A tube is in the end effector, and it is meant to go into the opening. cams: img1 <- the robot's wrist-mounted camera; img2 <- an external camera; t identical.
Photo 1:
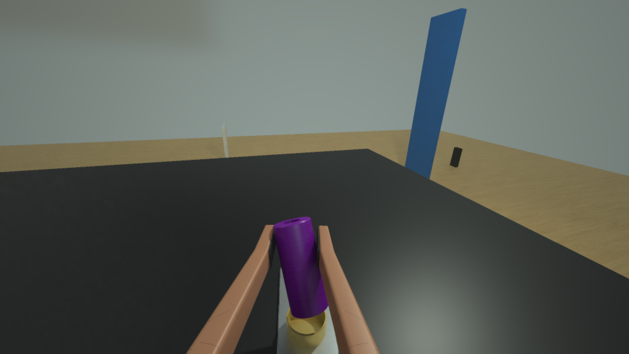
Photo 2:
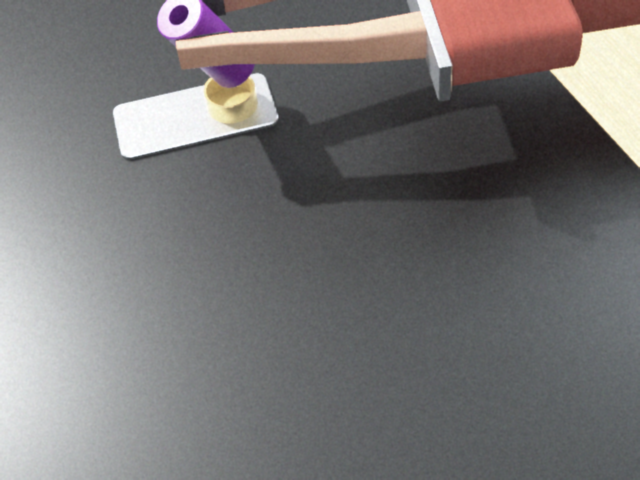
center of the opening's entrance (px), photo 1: (306, 315)
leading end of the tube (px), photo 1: (309, 306)
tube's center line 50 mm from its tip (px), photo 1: (293, 231)
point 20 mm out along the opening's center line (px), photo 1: (307, 294)
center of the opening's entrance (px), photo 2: (229, 88)
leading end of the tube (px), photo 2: (233, 66)
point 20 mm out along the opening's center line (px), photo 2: (224, 61)
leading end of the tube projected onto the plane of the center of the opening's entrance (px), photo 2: (237, 85)
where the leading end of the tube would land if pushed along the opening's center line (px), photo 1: (309, 322)
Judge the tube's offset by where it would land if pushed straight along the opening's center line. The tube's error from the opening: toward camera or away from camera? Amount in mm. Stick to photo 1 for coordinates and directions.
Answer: Toward camera, 4.5 mm.
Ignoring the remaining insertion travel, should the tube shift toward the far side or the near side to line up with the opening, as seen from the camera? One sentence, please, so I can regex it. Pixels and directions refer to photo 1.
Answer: It should shift toward the far side.
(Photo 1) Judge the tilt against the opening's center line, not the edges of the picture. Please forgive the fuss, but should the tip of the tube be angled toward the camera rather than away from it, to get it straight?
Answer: No
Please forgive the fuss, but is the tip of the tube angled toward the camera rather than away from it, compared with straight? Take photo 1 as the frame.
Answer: Yes
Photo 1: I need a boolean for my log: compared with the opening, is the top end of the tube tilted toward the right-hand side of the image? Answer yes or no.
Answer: no
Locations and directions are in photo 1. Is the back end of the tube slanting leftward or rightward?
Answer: It slants leftward.
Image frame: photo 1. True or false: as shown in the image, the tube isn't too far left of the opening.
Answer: True
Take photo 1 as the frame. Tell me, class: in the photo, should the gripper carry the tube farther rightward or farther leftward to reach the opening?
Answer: It should carry it farther leftward.
